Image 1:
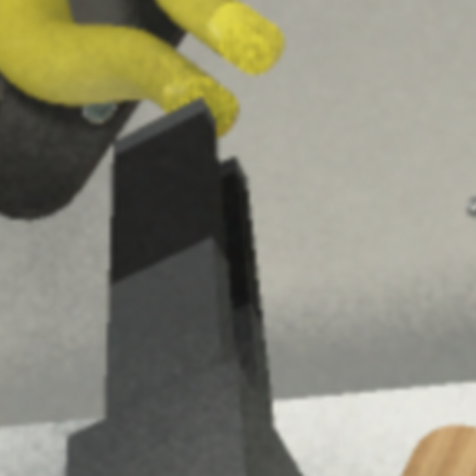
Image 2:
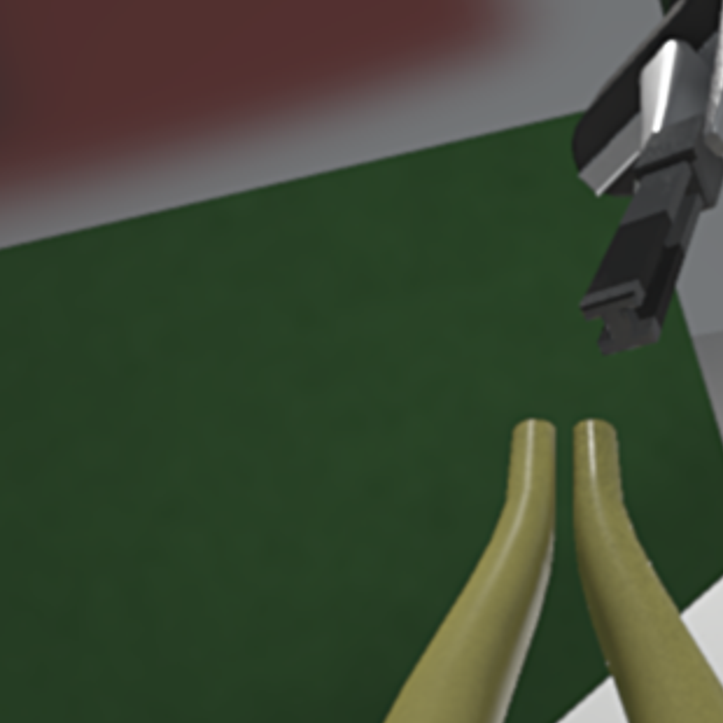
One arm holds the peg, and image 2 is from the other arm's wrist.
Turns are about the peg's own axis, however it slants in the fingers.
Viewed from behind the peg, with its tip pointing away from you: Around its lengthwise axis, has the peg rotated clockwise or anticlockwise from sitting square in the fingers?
Anticlockwise
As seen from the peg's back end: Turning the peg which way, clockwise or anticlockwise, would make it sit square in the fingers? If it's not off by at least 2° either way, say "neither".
Clockwise
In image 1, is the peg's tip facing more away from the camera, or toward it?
Away
